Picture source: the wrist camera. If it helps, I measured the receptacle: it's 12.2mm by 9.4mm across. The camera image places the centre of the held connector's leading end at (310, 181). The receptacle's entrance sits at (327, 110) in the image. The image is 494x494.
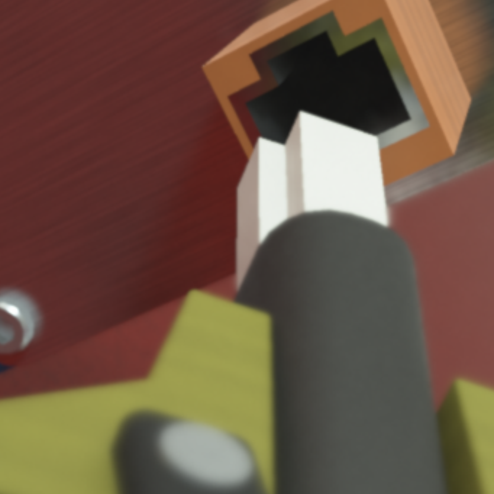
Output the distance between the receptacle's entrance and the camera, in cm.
10.8 cm
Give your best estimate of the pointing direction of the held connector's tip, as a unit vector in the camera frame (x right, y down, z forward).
[0.00, -0.74, 0.67]
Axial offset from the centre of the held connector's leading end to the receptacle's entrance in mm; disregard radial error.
4.4 mm
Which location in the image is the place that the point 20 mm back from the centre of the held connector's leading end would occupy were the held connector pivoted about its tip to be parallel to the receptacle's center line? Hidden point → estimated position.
(258, 265)
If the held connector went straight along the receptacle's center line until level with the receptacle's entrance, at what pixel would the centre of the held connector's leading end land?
(320, 166)
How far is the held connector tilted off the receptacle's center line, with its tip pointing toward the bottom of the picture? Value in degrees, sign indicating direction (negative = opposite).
-17
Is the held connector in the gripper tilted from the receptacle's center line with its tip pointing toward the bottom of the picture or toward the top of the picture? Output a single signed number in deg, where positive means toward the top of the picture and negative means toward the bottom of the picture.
+17
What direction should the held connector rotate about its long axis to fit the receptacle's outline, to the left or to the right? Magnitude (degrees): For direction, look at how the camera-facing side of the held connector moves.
40° right
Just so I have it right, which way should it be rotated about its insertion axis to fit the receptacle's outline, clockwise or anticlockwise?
Clockwise
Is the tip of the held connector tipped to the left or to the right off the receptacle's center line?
left
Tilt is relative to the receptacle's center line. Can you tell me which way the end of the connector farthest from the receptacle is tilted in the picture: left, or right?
Right
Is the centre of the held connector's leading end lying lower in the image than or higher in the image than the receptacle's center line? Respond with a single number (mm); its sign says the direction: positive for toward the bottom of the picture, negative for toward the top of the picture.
+4.7
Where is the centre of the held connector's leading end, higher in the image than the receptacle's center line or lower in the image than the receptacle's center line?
lower
